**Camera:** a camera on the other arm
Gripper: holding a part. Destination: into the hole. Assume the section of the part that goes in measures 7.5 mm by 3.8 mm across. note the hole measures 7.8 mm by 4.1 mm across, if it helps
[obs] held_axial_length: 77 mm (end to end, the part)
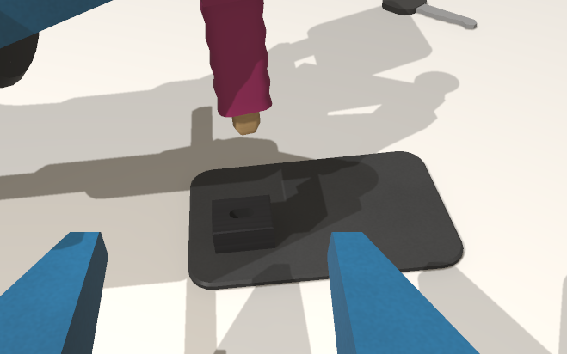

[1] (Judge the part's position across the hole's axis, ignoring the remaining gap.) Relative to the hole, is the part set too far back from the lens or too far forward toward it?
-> Too far back from the lens, 1 mm.
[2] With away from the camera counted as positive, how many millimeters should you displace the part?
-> -1 mm
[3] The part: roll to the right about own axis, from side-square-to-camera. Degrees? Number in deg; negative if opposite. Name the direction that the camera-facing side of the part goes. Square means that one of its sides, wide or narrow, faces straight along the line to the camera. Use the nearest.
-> 7
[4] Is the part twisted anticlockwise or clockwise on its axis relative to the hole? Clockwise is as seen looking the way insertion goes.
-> Anticlockwise
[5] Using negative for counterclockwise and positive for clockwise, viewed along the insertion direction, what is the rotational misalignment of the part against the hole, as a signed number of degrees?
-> -8°
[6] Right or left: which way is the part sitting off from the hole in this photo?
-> right
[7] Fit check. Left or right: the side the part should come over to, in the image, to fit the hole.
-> Left
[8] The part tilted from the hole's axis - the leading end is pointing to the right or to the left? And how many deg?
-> Right, 1°
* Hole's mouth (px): (241, 213)
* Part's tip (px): (247, 131)
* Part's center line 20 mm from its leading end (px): (239, 64)
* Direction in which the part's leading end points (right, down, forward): [0.11, 0.71, 0.70]
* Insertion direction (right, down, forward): [0.08, 0.70, 0.71]
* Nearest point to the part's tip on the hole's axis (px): (232, 136)
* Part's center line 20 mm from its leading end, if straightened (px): (241, 64)
